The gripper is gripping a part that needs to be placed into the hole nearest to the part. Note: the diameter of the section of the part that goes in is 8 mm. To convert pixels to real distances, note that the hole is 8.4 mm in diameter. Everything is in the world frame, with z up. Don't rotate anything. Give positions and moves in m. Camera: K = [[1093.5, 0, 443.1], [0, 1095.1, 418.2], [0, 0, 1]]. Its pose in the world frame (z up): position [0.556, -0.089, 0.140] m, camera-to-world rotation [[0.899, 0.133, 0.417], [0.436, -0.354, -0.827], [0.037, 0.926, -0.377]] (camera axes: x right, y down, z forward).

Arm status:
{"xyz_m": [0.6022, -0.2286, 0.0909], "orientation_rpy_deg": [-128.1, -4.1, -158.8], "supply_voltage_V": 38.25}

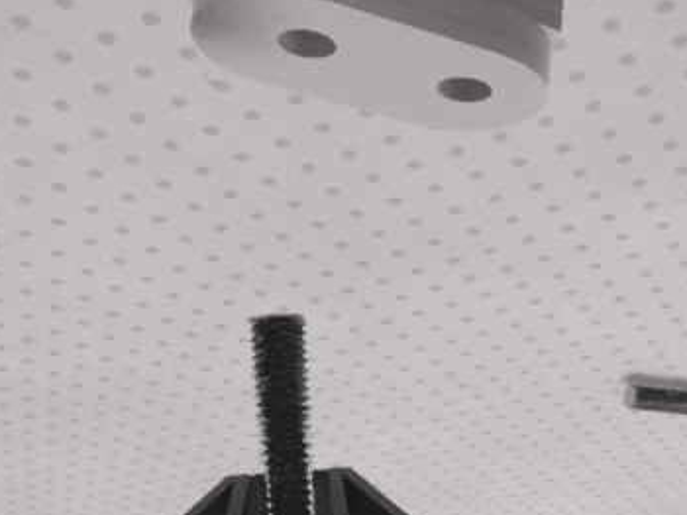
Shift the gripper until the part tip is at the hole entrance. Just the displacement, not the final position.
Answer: [-0.0002, 0.0117, -0.0373]

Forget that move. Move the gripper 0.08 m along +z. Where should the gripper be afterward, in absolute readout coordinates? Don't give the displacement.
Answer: [0.6022, -0.2286, 0.1709]
